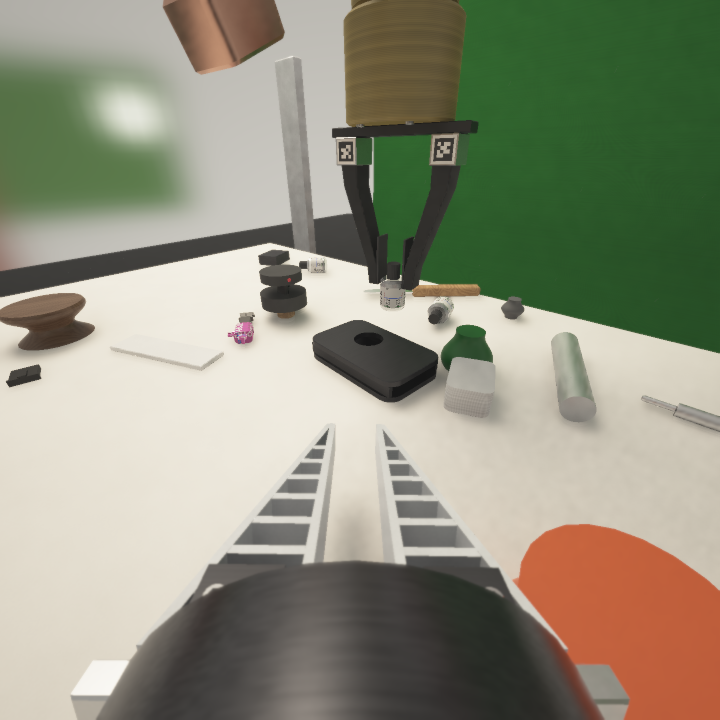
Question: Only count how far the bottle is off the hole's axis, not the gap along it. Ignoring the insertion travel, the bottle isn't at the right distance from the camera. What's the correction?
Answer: Bring it closer to the camera.
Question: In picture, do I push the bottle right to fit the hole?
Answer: No
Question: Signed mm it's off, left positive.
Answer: -19 mm
